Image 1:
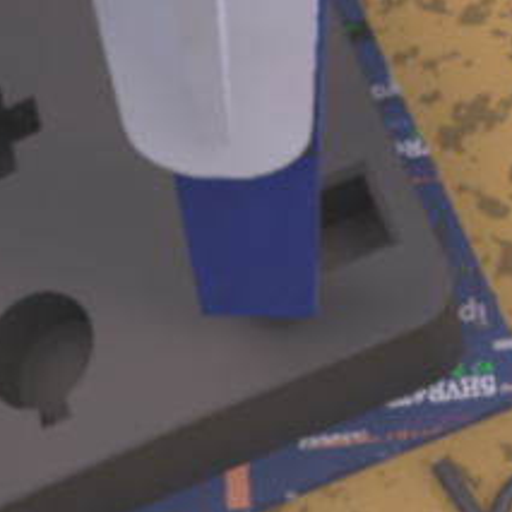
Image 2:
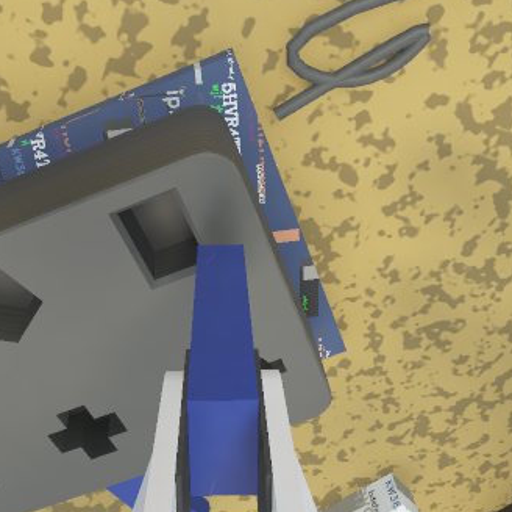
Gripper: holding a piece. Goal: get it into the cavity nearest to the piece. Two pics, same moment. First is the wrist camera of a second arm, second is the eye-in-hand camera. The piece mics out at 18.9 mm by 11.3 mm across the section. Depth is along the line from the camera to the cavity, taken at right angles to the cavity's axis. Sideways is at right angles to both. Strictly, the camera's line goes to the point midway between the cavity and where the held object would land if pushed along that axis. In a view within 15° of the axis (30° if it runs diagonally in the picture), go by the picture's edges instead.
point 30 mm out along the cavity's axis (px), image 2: (164, 315)
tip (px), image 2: (221, 279)
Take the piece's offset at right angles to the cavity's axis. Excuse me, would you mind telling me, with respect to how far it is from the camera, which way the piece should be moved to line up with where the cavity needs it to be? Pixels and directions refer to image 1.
Farther from the camera
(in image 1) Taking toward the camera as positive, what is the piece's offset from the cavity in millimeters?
9 mm
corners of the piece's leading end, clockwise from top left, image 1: (207, 255), (318, 257), (316, 318), (201, 315)
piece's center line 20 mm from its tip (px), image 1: (255, 223)
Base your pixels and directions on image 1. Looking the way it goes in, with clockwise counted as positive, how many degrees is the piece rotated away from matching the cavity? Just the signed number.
+21
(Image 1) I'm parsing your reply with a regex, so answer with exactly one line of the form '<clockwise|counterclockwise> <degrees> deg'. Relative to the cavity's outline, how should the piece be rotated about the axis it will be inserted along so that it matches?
counterclockwise 21 deg
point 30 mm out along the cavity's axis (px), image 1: (279, 140)
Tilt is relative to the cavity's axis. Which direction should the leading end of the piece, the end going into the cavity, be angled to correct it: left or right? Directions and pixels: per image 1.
right
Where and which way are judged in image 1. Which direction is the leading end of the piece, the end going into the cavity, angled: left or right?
left
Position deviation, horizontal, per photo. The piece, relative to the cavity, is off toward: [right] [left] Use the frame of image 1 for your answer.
Left
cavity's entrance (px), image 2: (163, 241)
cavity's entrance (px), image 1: (315, 227)
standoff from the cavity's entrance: 8 mm
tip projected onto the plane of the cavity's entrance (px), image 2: (218, 261)
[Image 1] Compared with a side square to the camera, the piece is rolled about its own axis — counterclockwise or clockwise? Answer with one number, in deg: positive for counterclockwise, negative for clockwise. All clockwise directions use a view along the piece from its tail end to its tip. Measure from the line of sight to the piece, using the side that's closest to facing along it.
-8
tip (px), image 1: (260, 286)
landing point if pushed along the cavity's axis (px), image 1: (271, 303)
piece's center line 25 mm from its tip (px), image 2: (221, 328)
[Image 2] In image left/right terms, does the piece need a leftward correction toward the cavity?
Yes
